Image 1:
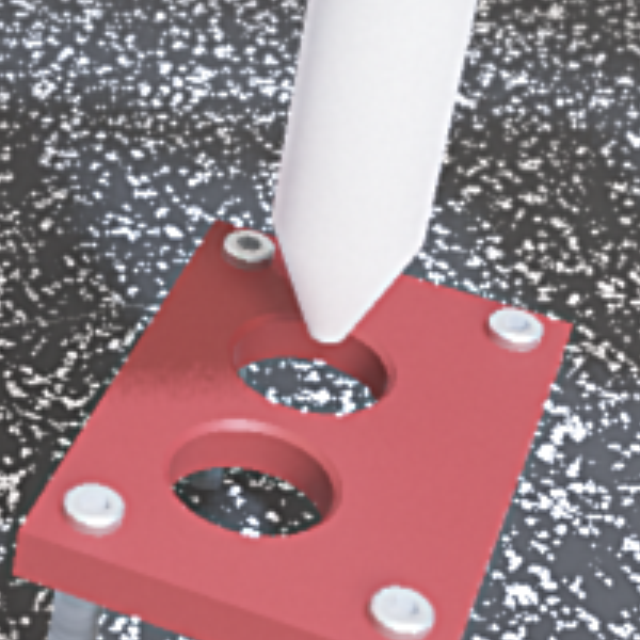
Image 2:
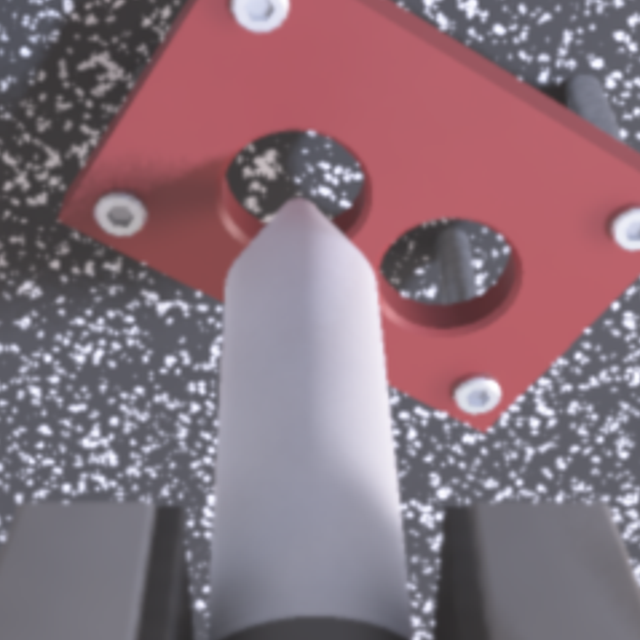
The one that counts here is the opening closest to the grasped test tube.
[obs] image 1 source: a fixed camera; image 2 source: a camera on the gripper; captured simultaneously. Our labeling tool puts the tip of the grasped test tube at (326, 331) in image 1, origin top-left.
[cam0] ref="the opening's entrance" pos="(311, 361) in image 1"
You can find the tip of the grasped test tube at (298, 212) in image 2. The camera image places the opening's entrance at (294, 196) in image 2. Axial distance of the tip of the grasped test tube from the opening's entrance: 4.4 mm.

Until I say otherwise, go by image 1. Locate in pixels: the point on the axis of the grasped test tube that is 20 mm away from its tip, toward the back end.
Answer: (357, 173)

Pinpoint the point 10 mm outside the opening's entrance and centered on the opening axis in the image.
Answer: (329, 284)

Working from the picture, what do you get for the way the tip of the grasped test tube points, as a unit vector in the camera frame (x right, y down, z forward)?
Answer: [-0.03, 0.79, 0.61]

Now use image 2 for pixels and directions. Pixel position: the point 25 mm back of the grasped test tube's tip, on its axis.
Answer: (302, 367)

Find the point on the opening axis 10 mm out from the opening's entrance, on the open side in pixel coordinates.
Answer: (292, 246)

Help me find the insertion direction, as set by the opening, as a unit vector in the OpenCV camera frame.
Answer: [0.00, -0.55, 0.83]

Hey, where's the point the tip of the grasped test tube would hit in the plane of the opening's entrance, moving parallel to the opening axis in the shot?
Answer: (299, 191)

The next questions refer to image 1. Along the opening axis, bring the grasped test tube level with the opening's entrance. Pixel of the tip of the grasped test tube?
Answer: (319, 364)

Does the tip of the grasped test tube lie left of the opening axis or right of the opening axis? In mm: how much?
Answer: 0.8 mm right

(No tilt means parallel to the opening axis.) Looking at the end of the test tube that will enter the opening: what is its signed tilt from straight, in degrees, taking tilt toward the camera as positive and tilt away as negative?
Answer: -2°

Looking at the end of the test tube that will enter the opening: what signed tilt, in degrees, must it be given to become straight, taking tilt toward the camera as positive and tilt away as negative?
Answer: 2°

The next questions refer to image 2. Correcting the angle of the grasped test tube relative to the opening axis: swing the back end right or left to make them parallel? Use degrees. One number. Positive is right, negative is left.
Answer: -2

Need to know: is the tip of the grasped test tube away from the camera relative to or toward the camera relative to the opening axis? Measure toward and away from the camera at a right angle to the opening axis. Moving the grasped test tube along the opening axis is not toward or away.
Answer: toward

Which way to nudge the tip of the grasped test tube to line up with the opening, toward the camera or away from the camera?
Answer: away

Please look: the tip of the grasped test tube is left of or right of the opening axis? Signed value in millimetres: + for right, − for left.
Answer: 0.6
